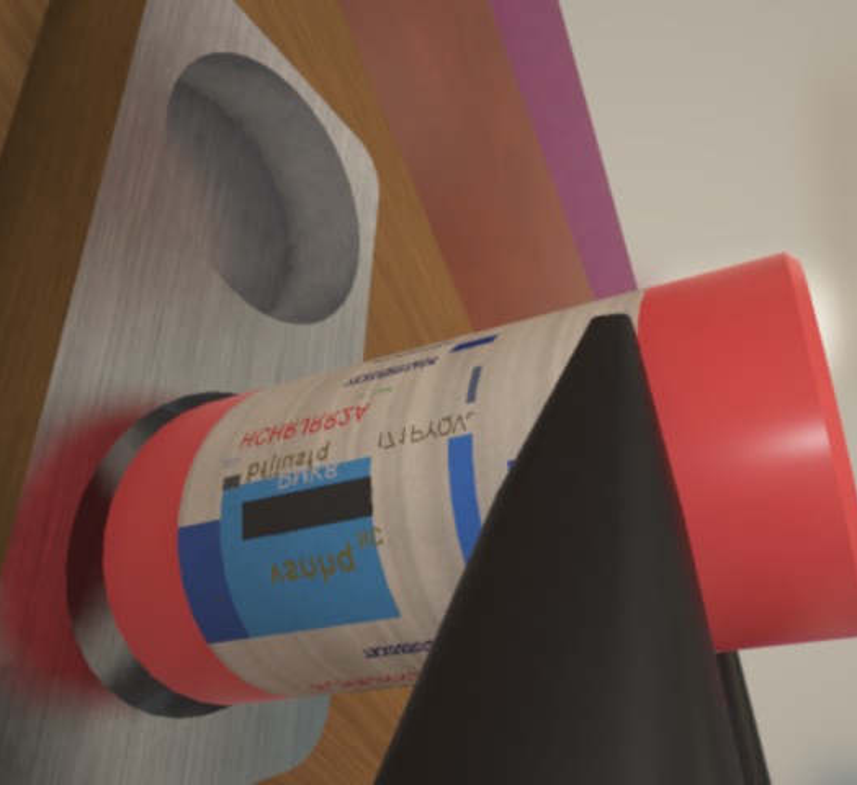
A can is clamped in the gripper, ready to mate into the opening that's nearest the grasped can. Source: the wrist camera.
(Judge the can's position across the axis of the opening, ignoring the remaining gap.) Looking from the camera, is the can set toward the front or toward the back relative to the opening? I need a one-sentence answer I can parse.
It is set toward the back.

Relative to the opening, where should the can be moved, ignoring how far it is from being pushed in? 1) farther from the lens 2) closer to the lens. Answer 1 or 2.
2

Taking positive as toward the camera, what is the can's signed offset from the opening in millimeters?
-1.9 mm

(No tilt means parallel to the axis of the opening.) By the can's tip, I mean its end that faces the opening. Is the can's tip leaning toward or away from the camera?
It's leaning away from the camera.

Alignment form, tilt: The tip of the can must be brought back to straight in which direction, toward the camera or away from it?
The tip must be brought back 6° toward the camera.

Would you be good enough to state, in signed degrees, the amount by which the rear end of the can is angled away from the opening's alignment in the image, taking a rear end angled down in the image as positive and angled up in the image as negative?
-5°
